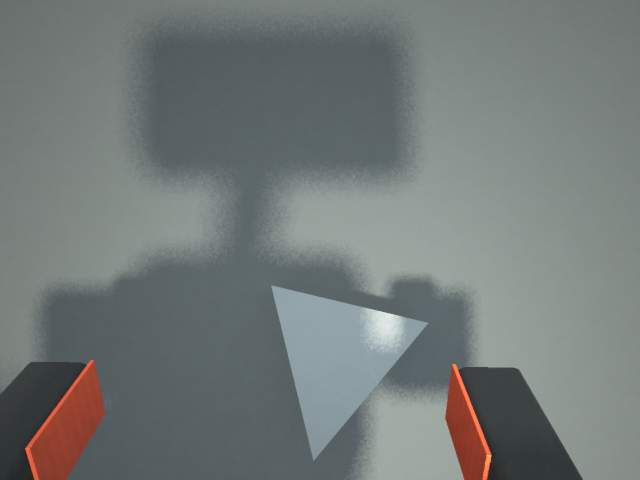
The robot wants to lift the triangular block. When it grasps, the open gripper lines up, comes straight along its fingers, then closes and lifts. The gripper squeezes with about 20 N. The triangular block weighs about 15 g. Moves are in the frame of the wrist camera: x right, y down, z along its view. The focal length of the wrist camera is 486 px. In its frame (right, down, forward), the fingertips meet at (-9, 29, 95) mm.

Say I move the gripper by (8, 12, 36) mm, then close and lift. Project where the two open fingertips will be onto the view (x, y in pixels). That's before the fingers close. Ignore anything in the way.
(189, 390) and (443, 393)

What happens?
A finger catches its edge, and pushes it aside.

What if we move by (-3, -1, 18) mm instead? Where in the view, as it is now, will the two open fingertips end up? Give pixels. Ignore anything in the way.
(123, 358) and (417, 362)

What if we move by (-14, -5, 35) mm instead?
(106, 329) and (361, 332)
